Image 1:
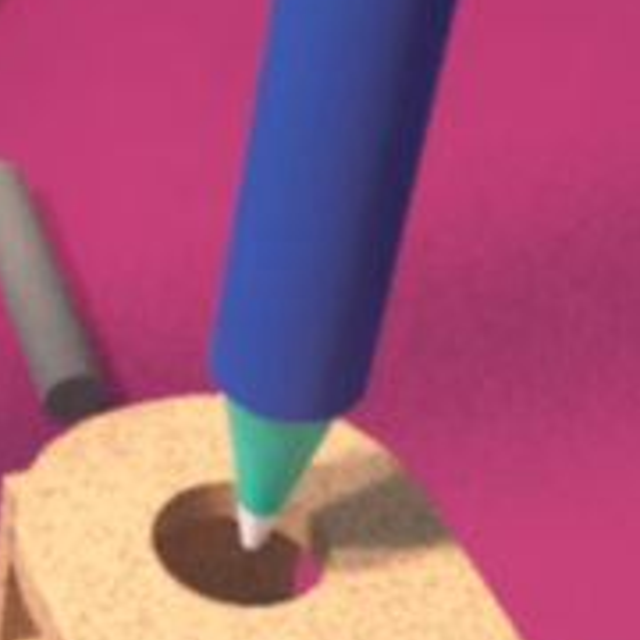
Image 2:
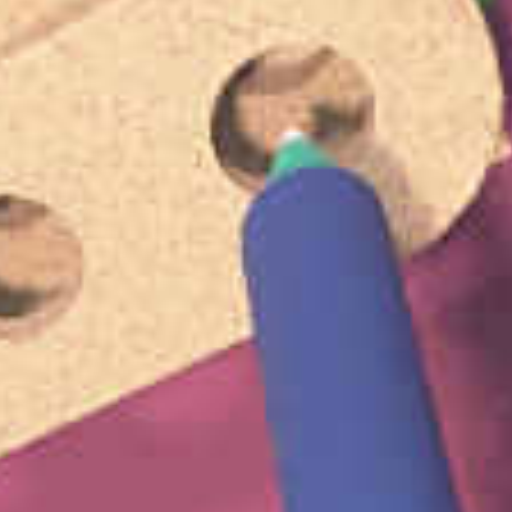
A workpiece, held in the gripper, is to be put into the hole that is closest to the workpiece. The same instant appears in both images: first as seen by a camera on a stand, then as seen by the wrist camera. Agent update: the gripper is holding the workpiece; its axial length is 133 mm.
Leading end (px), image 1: (251, 543)
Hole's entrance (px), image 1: (240, 543)
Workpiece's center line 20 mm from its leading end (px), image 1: (289, 363)
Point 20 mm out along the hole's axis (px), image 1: (277, 361)
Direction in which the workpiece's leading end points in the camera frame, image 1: [-0.12, 0.71, 0.70]
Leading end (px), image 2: (292, 133)
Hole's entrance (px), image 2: (292, 123)
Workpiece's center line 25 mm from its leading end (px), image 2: (319, 266)
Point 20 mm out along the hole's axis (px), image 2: (316, 227)
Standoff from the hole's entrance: 0 mm
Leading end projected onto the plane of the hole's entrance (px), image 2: (292, 133)
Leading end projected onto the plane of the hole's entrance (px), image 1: (251, 544)
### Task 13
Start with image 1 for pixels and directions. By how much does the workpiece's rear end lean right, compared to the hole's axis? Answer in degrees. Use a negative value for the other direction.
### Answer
0
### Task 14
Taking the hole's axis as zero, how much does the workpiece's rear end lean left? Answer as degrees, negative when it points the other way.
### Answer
0
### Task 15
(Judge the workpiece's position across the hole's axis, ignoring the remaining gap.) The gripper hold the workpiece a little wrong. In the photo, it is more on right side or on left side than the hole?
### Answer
Right side
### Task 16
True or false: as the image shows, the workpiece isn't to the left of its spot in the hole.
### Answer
True
